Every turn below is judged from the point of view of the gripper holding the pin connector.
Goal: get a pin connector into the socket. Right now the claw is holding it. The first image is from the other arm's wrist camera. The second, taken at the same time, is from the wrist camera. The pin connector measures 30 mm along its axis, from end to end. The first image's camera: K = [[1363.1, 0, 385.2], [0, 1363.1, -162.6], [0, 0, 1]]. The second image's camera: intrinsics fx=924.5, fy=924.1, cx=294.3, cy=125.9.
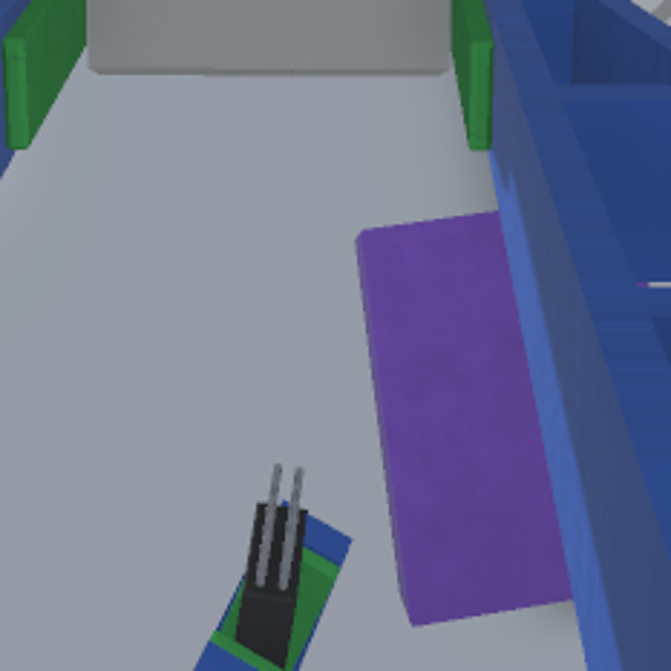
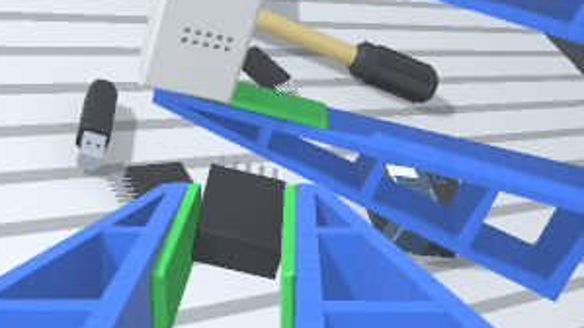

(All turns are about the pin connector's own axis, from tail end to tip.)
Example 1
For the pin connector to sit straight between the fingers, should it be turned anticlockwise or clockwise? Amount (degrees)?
15° anticlockwise

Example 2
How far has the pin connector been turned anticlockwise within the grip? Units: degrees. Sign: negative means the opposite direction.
-15
